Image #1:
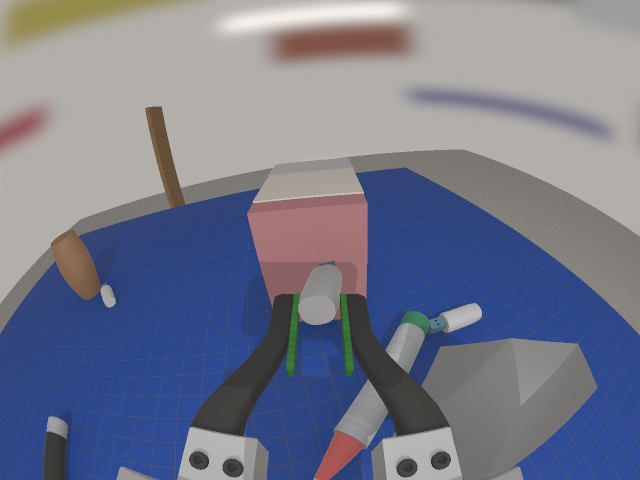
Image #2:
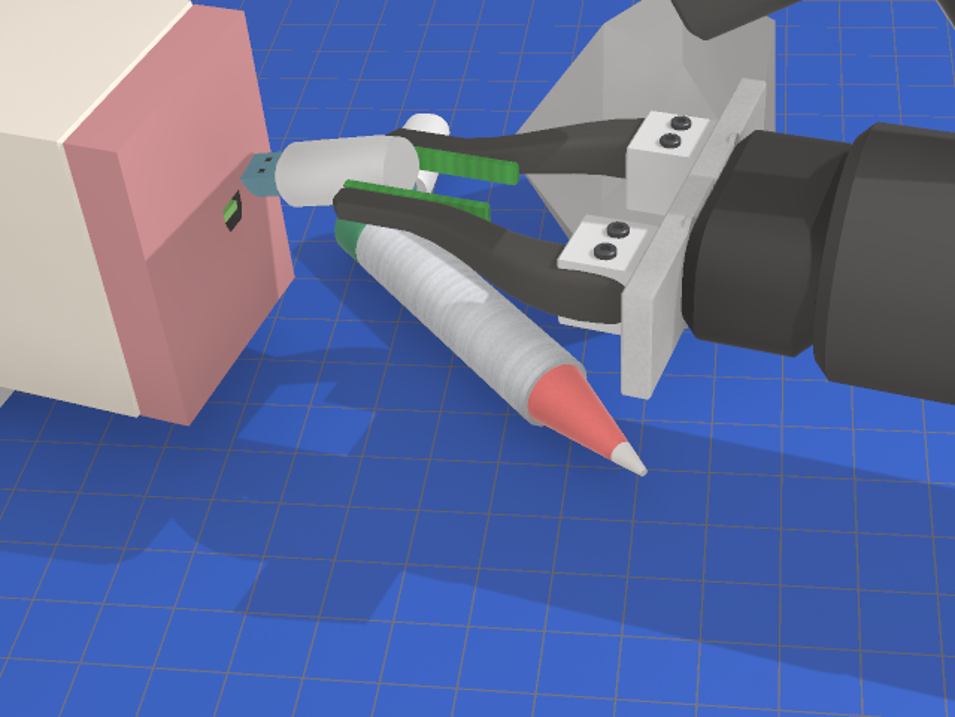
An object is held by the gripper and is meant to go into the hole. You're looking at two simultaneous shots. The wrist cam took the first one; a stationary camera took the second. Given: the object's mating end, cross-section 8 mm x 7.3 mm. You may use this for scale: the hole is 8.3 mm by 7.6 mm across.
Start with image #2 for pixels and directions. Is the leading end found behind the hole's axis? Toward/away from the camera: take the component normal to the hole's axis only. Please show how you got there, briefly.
Image #2: leading end at (254, 177), hole at (233, 212)
Image #1: leading end at (328, 269), hole at (329, 276)
Let g be the gap along the axis, d the offset away from image #2's camera, and s the offset downward in image #2
s ≈ -8.8 mm
In image #2 it looks 3.5 mm out along the axis: 0.89 g + 0.46 d + 0.01 s = 3.5
In image #1 it looks -0.1 mm across the axis (right is positive): 0.79 d - 0.62 s = -0.1
Solving: g = 7.7 mm, d = -7.0 mm
=> No
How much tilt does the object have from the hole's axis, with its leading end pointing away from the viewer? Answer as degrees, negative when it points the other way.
16
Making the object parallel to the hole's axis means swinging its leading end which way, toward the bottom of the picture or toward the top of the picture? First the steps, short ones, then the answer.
Leading end at (254, 177)
30 mm back along its center line: (356, 170)
If it were straight, that would be at (373, 197)
The difference has a component of 23.4 px toward the top of the picture
At about 4.52 px/mm, that's 23.4 / 4.52 = 5.2 mm
Its back end leans asin(5.2 / 30) = 10° that way, so its leading end points toward the bottom of the picture
=> Up
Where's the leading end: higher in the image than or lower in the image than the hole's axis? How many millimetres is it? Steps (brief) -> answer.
Leading end at (254, 177), hole at (233, 212)
Gap along the axis ≈ 7.6 mm
Pushed straight in, it lands at (225, 172)
Its miss has a component of 38.0 px toward the top of the picture
Scale that way ≈ 4.3 px/mm
Offset = 38.0 / 4.3 = 8.8 mm
=> 8.8 mm higher
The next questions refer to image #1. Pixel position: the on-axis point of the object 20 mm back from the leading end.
(324, 284)
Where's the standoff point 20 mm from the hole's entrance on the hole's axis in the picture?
(330, 302)
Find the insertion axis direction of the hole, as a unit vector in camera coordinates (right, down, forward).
[0.00, -0.51, 0.86]
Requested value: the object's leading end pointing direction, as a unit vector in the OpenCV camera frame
[0.13, -0.23, 0.97]
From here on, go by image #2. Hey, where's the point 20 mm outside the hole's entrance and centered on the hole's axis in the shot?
(309, 226)
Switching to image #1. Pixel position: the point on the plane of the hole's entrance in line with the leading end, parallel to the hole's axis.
(328, 260)
